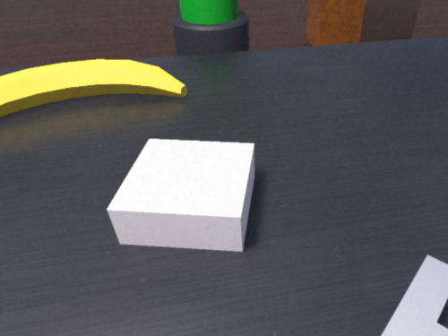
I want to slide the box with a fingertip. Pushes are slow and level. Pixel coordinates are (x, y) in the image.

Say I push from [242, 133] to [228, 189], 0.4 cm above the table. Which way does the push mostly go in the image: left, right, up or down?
down

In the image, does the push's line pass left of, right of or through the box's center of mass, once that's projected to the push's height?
Right of it

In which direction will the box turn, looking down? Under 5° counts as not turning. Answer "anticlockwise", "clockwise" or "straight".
clockwise
